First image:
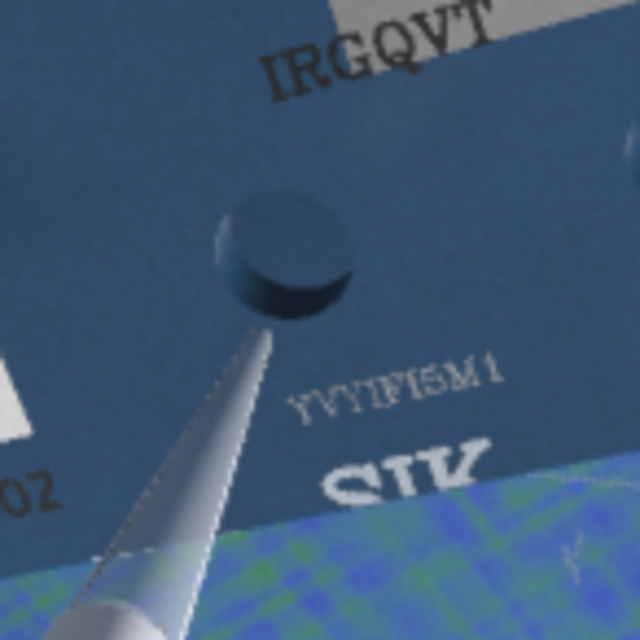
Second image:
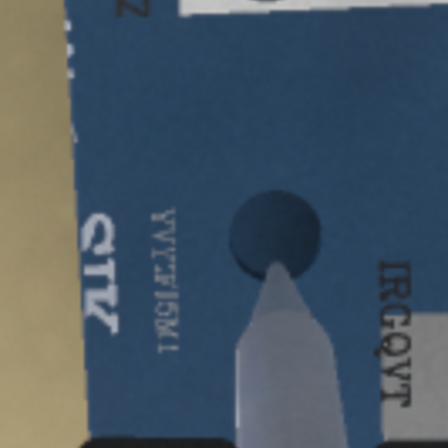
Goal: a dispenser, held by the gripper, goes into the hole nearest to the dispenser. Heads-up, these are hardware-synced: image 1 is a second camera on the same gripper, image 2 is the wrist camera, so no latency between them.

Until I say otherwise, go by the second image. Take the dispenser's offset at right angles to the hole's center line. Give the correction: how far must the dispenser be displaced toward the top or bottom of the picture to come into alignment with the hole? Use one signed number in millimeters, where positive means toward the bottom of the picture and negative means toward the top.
-0.9 mm
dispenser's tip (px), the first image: (261,336)
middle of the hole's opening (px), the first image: (284,255)
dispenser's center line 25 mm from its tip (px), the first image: (129,619)
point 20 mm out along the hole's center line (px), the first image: (185,467)
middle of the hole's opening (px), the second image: (275,237)
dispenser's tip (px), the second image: (276,269)
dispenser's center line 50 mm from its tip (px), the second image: (291,443)
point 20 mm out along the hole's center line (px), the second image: (280,291)
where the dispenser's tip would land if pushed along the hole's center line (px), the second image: (275,248)
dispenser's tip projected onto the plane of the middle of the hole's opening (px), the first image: (299,253)
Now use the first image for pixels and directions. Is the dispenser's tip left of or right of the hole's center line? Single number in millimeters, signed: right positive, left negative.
0.7
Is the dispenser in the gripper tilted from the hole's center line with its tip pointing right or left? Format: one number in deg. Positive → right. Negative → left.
0
